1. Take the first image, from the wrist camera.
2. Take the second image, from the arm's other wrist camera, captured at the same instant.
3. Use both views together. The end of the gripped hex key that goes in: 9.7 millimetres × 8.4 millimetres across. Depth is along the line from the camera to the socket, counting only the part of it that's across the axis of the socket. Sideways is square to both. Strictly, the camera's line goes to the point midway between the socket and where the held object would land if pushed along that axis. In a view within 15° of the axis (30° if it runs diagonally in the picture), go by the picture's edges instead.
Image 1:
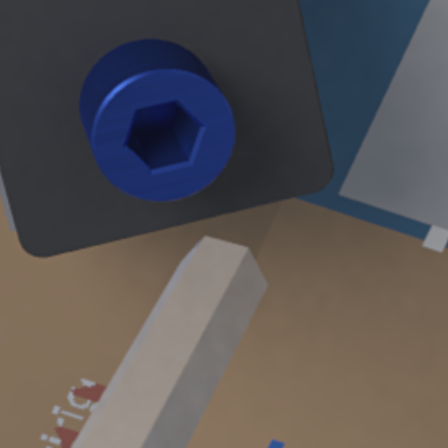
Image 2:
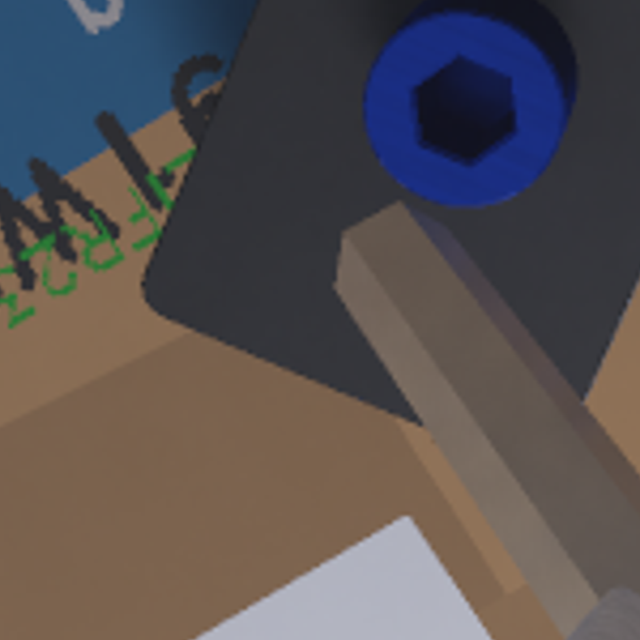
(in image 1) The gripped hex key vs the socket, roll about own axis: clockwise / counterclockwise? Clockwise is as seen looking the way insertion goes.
Clockwise
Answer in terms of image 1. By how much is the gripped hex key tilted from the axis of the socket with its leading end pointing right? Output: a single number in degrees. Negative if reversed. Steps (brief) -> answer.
Leading end at x=225, y=269
20 mm back along its center line: x=166, y=379
If it were straight, that would be at x=271, y=364
The difference has a component of 101.9 px left
At about 10.05 px/mm, that's 101.9 / 10.05 = 10.1 mm
Its back end leans asin(10.1 / 20) = 30° that way, so its leading end points right
Final answer: 30
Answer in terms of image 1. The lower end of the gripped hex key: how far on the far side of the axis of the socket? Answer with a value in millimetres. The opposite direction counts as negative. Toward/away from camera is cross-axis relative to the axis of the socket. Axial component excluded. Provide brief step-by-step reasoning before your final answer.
Image 1: leading end at x=225, y=269, socket at x=164, y=137
Image 2: leading end at x=388, y=254, socket at x=463, y=110
Let g be the gap along the axis, d the offset away from image 1's camera, and s the offset to the right in image 1
s ≈ -0.2 mm
In image 1 it looks 15.9 mm out along the axis: 0.42 g + 0.91 d = 15.9
In image 2 it looks 12.5 mm out along the axis: 0.3 g - 0.91 d + 0.27 s = 12.5
Solving: g = 39.5 mm, d = -0.8 mm
Final answer: -0.8
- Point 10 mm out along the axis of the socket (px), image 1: x=178, y=167
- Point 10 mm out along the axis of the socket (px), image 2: x=446, y=140
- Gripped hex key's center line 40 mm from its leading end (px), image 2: x=593, y=539
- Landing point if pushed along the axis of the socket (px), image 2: x=463, y=118
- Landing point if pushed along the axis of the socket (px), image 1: x=160, y=133
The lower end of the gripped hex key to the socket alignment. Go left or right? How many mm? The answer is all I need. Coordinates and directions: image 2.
Left, 0.4 mm
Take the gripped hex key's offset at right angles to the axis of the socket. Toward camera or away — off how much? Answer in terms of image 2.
0.6 mm away from the camera.
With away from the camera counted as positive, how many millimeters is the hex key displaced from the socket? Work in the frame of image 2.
0.6 mm
